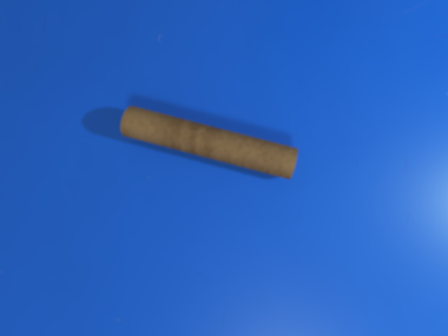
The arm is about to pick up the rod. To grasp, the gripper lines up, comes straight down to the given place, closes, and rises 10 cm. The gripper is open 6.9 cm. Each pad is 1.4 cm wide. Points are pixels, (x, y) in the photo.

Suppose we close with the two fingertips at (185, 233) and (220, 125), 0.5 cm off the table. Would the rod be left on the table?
No.
